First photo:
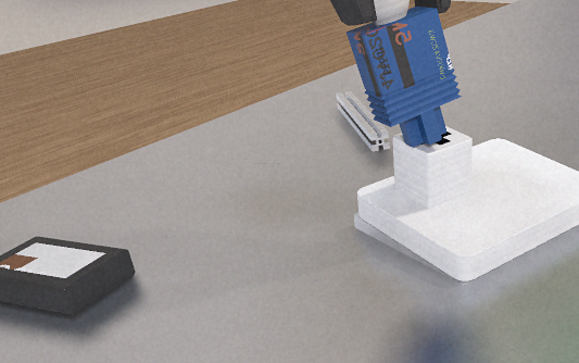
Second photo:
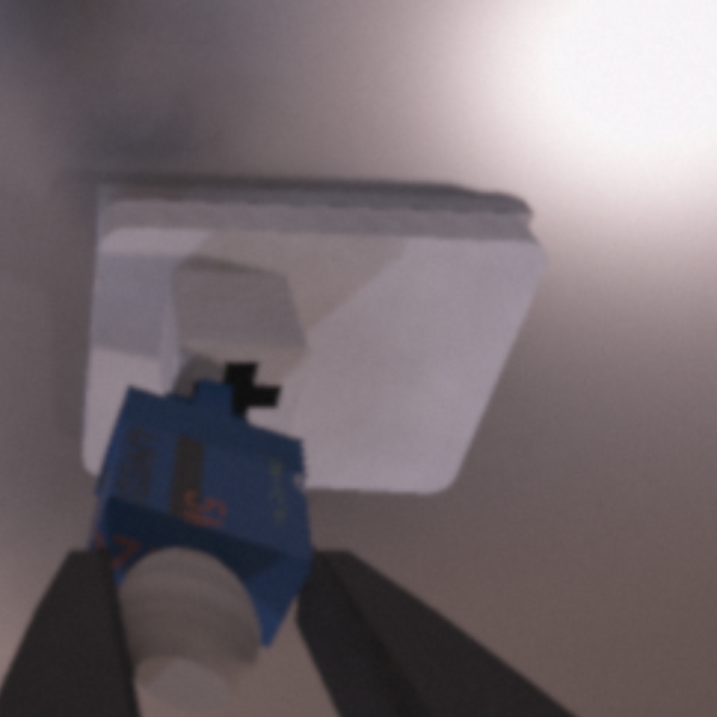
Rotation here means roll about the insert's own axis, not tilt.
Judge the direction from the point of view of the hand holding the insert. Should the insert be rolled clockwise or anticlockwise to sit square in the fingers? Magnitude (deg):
anticlockwise, 13°
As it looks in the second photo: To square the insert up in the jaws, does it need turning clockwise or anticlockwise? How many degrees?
anticlockwise, 13°
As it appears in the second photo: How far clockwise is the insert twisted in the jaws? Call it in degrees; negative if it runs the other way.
13
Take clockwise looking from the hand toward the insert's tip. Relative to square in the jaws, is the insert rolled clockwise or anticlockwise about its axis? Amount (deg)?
clockwise, 13°
